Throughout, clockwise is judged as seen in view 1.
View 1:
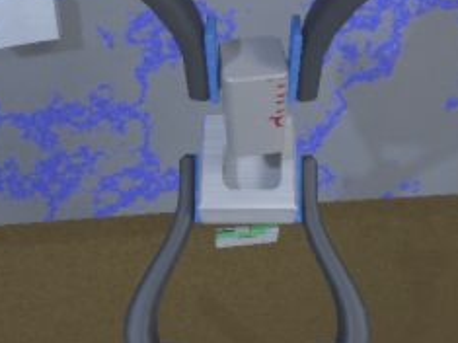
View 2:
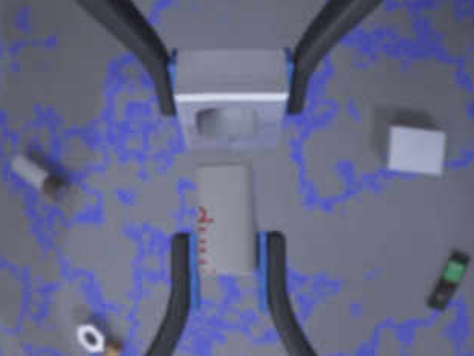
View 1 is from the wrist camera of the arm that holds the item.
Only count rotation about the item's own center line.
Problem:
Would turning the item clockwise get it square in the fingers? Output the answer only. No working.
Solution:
Yes
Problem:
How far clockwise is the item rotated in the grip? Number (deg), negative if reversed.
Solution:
-8.6
